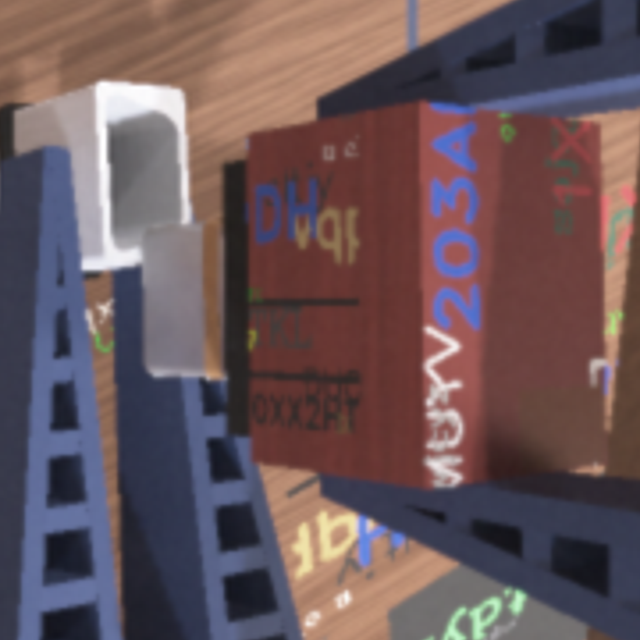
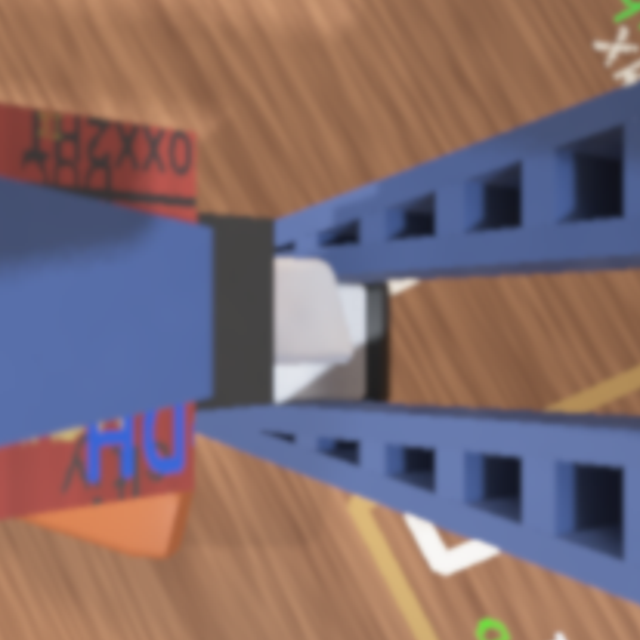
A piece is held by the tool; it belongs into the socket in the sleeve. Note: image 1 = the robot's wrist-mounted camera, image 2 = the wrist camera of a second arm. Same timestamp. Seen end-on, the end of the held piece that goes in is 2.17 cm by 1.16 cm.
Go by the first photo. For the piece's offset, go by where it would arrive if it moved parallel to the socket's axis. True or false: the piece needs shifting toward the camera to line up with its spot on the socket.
True

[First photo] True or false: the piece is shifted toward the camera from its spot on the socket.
False

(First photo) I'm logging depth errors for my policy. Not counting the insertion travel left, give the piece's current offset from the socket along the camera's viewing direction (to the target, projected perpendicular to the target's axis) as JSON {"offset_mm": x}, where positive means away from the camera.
{"offset_mm": 1.5}

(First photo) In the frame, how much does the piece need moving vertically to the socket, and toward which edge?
19.4 mm, toward the top edge

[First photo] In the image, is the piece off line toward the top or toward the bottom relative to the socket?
Toward the bottom

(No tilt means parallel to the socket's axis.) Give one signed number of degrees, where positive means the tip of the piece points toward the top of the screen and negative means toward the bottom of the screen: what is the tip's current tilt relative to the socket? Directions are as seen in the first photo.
2

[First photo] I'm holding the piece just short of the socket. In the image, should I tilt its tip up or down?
Down
